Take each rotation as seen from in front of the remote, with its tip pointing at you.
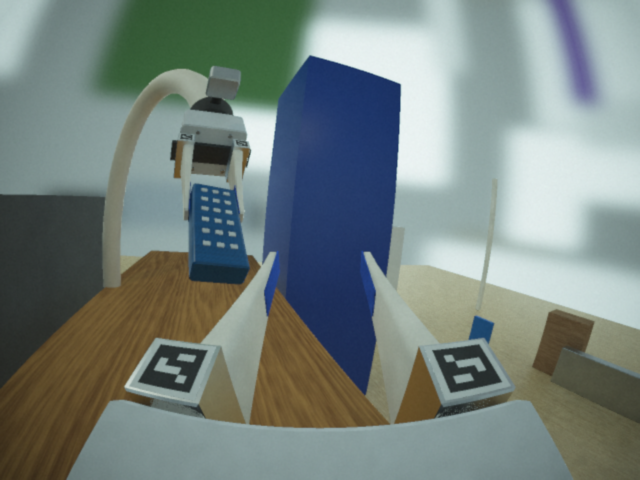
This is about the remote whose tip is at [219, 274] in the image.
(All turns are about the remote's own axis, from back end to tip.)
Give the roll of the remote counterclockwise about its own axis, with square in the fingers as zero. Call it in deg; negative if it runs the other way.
-7

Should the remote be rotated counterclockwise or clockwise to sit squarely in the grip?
counterclockwise
